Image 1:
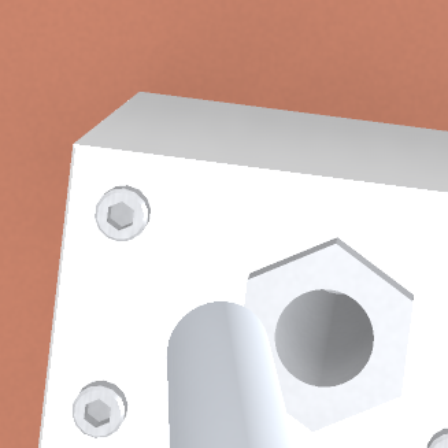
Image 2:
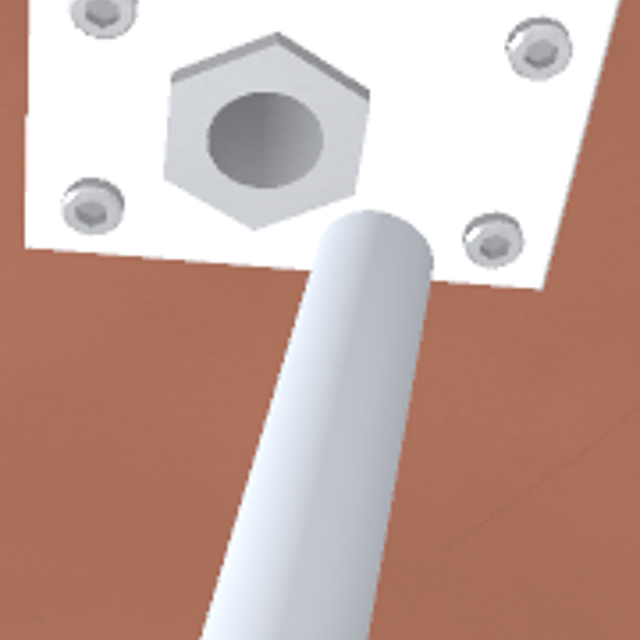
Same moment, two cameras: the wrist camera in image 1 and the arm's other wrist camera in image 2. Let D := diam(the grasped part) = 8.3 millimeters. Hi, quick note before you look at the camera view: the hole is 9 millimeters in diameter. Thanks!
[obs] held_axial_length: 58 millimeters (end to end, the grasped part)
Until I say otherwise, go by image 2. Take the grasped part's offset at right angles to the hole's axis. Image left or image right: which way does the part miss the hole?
Image right
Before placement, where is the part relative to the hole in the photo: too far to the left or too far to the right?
It's too far to the right.
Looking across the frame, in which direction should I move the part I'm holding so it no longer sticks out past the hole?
To the left.
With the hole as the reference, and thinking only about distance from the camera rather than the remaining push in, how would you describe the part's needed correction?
Closer to the camera
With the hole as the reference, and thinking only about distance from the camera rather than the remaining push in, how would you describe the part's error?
Further from the camera than the target
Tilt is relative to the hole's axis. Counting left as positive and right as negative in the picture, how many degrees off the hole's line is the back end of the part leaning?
12°
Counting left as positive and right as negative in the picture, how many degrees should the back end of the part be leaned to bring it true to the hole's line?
-12°
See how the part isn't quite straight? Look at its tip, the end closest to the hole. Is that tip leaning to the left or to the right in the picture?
Right
